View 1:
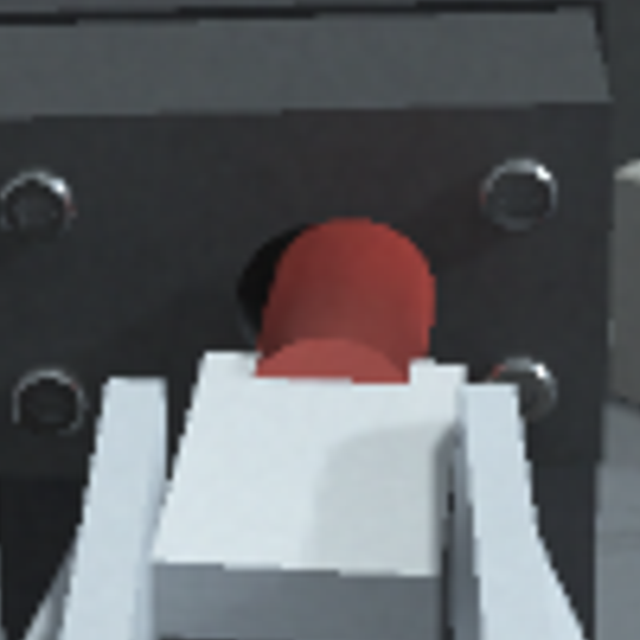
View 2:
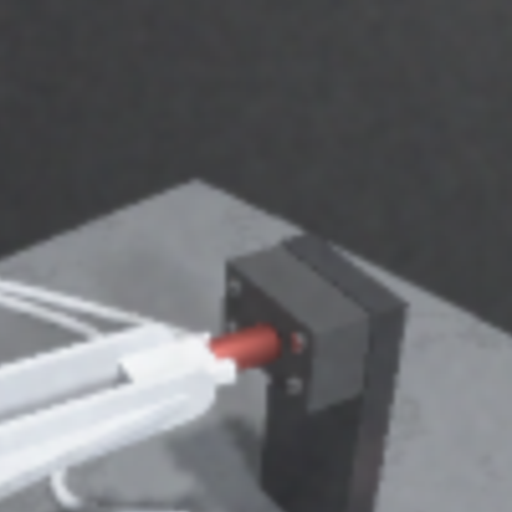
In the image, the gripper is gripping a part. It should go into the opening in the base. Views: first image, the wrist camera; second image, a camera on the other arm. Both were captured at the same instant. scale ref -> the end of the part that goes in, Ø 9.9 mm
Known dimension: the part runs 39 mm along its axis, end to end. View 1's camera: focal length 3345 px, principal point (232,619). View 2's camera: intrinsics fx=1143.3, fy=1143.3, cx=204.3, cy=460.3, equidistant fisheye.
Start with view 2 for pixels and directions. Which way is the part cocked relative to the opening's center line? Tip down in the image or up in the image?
Down
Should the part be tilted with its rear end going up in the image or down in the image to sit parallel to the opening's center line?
Down
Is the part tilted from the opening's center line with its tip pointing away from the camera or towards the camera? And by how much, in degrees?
5° towards
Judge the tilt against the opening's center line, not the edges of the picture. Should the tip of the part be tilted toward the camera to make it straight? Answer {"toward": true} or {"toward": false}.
{"toward": false}
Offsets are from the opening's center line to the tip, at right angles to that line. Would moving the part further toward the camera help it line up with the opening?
No
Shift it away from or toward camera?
Away
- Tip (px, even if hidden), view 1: (353,291)
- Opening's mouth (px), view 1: (319,302)
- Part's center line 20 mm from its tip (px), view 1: (325,439)
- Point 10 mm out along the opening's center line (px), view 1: (319,369)
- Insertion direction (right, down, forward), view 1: [0.03, -0.47, 0.88]
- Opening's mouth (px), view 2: (271,341)
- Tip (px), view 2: (270,342)
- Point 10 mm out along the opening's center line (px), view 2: (238,351)
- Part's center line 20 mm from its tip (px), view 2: (200,362)
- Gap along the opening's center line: 2 mm
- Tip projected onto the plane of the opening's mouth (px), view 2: (276,340)
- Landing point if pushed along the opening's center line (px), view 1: (353,281)
